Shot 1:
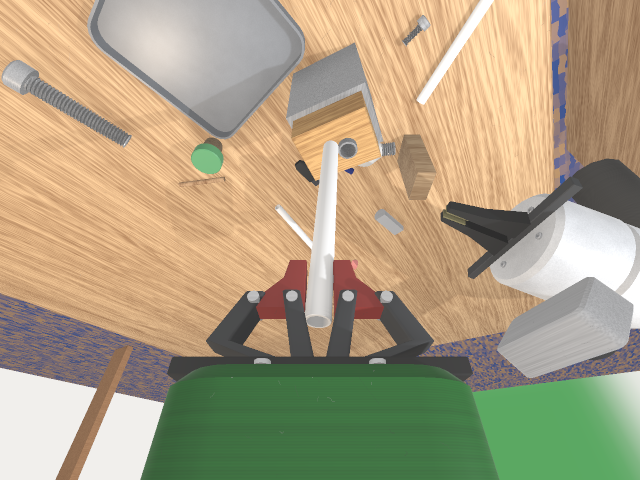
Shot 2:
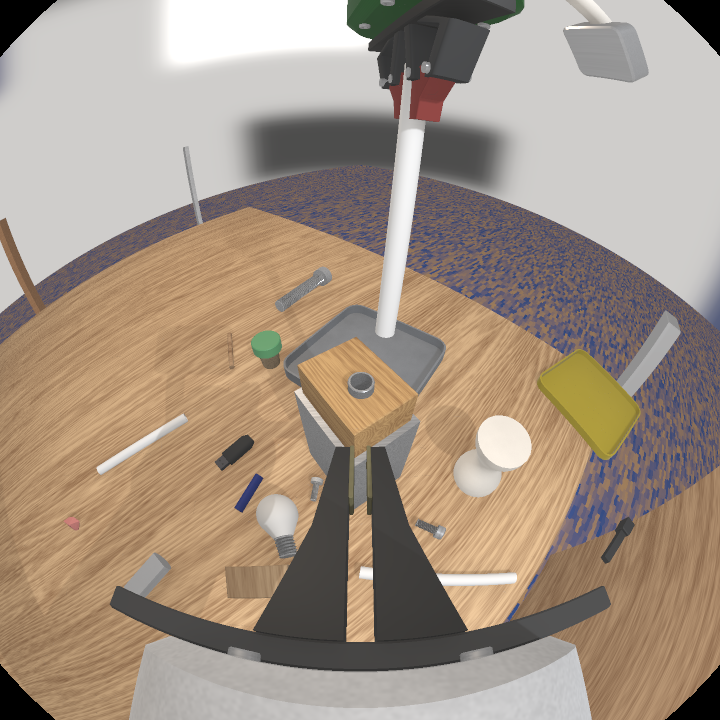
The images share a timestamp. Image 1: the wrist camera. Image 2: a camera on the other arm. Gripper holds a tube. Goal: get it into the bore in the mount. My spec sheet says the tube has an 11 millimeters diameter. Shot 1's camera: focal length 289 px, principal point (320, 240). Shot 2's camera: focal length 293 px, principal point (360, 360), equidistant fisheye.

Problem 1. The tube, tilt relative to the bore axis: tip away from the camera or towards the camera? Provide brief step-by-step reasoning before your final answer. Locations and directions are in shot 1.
If it were straight, the tube would be seen about 32° from end-on
It's seen about 28° from end-on
Its rear end leans 32 - 28 = 4° towards the camera, so its tip points away from the camera
=> away
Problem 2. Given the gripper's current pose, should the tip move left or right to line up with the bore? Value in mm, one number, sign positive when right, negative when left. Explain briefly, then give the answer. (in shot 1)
Tip at (330, 147), bore at (348, 150)
Gap along the axis ≈ 22.2 mm
Pushed straight in, it lands at (330, 131)
Its miss has a component of 16.2 px left
Scale that way ≈ 1.25 px/mm
Offset = 16.2 / 1.25 = 13.0 mm
=> 13.0
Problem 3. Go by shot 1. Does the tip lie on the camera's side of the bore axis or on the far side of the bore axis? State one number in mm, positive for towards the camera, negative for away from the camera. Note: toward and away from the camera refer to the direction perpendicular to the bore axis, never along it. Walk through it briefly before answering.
Shot 1: tip at (330, 147), bore at (348, 150)
Shot 2: tip at (384, 331), bore at (361, 381)
Let g be the gap along the axis, d the offset away from shot 1's camera, and s the offset to the right in shot 1
s ≈ -12.9 mm
In shot 1 it looks -4.0 mm out along the axis: 0.54 g + 0.84 d + 0.04 s = -4.0
In shot 2 it looks 28.6 mm out along the axis: 0.64 g - 0.28 d - 0.71 s = 28.6
Solving: g = 22.3 mm, d = -18.5 mm
=> 18.5
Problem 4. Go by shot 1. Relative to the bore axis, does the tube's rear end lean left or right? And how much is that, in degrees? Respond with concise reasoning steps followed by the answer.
Tip at (330, 147)
50 mm back along its center line: (327, 188)
If it were straight, that would be at (332, 192)
The difference has a component of 4.5 px left
At about 1.63 px/mm, that's 4.5 / 1.63 = 2.8 mm
Its rear end leans asin(2.8 / 50) = 3° that way, so its tip points right
=> 3° left
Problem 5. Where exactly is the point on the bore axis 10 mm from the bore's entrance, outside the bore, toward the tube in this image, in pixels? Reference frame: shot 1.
(348, 157)
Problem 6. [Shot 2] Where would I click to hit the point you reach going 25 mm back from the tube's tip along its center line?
(390, 293)
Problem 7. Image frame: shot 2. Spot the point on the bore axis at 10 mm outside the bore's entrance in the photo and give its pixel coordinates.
(361, 369)
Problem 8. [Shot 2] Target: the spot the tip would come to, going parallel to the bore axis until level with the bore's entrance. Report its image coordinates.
(381, 359)
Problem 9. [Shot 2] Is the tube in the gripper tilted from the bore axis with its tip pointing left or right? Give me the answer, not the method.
left
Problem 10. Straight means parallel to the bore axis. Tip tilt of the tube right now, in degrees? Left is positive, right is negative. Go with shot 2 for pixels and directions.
+2°
